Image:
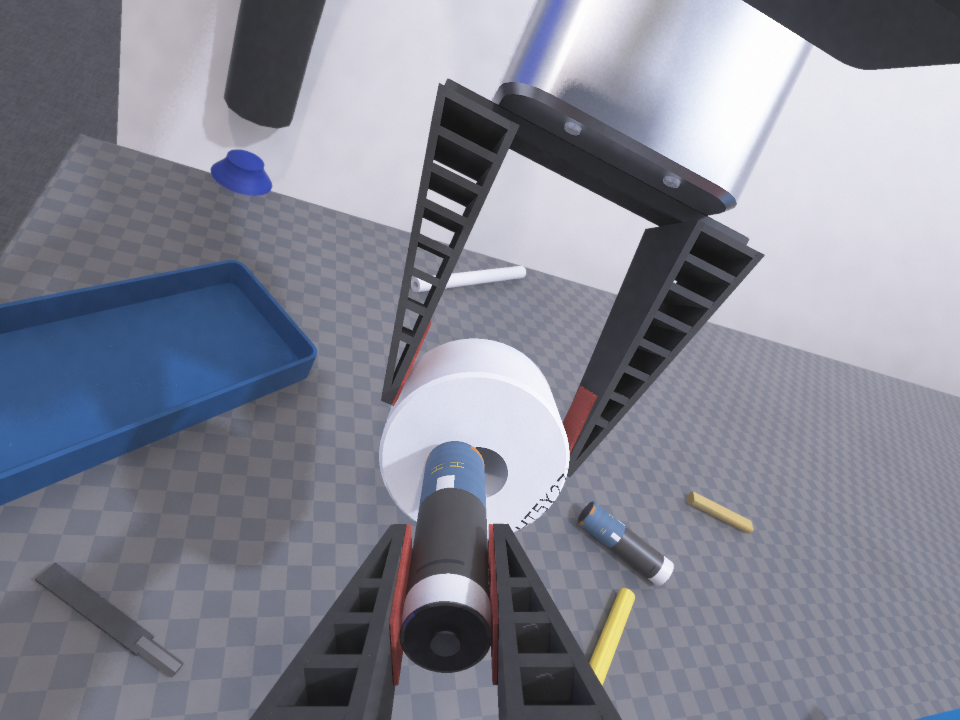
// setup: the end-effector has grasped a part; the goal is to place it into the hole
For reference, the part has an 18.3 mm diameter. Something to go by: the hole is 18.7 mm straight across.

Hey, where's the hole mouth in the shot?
[478, 473]

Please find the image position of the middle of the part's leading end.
[455, 466]

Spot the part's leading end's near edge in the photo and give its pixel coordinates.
[455, 440]

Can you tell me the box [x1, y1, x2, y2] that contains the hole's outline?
[449, 447, 507, 498]

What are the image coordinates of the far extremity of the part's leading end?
[454, 491]

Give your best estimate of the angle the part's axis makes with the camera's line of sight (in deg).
30.9

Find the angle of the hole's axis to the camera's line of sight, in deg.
31.5

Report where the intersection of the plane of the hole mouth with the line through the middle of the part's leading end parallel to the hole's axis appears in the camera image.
[455, 463]

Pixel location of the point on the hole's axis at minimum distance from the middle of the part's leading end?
[478, 476]

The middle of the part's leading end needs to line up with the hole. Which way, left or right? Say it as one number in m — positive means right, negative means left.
0.007

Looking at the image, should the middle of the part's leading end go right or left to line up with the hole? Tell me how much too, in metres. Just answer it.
0.007 m right

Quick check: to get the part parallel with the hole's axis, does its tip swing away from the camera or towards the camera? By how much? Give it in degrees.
0.0 degrees
